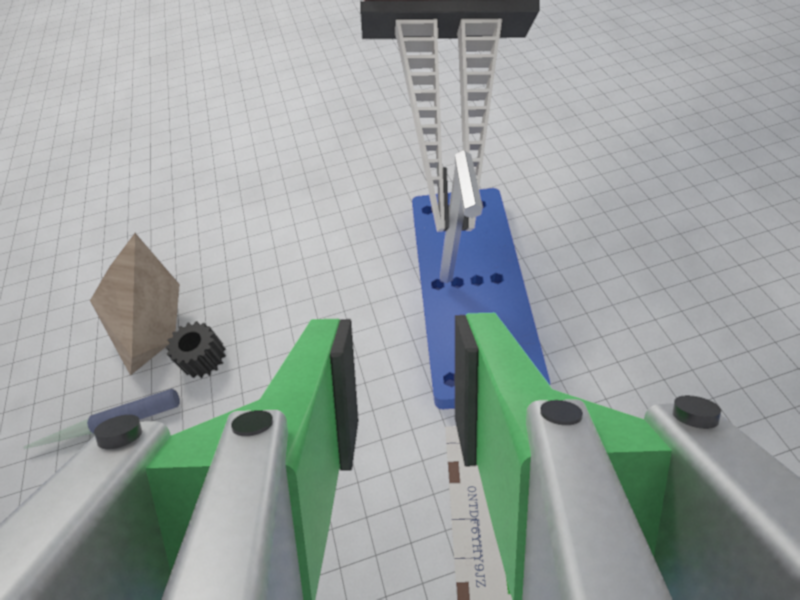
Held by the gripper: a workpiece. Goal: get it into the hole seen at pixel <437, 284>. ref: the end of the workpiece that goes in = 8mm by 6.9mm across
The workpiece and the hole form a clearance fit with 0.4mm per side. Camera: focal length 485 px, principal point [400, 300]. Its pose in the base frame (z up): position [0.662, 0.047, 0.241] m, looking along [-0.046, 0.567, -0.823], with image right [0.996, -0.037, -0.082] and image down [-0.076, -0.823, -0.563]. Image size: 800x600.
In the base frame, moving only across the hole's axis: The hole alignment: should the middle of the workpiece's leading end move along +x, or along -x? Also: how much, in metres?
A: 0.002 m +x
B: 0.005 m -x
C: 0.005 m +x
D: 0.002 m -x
B

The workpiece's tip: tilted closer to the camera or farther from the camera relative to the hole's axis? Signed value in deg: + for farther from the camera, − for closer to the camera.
-1

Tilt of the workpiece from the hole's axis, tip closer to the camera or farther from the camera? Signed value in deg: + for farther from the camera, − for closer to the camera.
-1

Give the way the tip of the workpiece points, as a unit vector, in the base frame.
[-0.10, 0.00, -1.00]

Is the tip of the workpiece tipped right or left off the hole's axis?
left

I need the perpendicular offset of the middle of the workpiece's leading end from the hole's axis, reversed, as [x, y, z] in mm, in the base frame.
[-4.8, 0.9, 0.0]

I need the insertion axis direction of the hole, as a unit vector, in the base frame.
[0.00, 0.00, -1.00]

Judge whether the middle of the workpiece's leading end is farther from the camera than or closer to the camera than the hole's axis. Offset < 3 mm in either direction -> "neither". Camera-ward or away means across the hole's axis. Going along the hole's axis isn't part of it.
neither

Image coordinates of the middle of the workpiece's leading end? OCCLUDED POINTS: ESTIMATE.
[446, 278]

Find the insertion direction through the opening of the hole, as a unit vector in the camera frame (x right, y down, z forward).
[0.08, 0.56, 0.82]

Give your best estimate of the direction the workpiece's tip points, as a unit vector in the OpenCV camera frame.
[-0.02, 0.57, 0.82]

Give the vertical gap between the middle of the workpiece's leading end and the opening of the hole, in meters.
0.006

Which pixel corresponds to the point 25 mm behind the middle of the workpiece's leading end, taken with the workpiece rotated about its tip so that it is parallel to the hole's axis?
[445, 249]

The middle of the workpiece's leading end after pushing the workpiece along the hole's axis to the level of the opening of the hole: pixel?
[446, 285]

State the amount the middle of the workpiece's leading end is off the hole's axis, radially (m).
0.005
